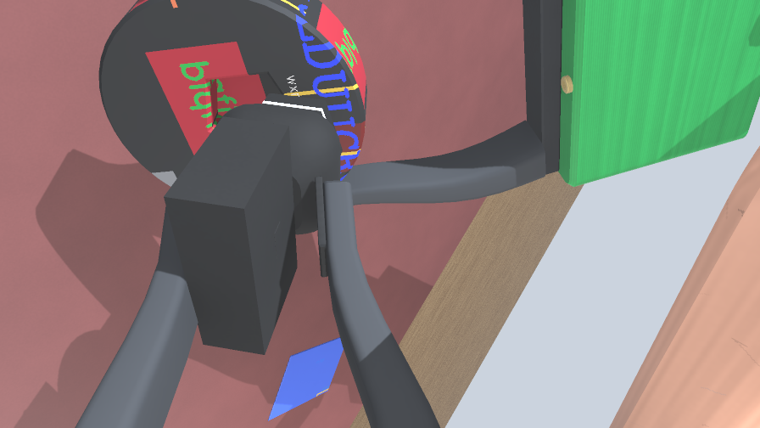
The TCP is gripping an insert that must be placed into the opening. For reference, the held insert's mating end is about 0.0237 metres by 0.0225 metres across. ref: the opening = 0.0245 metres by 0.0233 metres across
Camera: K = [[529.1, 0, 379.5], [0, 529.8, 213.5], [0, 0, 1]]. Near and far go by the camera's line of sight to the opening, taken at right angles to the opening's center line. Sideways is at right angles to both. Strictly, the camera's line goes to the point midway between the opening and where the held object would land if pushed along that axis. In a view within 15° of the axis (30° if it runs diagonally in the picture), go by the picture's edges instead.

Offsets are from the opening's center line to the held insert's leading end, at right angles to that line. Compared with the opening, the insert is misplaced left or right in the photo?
Right
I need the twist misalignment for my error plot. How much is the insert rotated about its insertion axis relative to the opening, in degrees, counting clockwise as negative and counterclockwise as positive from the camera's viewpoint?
-10.8°
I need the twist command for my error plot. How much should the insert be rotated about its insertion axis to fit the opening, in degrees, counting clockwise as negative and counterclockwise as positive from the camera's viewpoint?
10.8°
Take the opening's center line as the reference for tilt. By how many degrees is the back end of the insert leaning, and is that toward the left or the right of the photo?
8.4°, toward the left.
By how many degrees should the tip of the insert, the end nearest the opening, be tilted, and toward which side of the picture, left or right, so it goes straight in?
8.4° to the left
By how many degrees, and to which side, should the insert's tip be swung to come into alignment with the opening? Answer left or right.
8.4 degrees, left
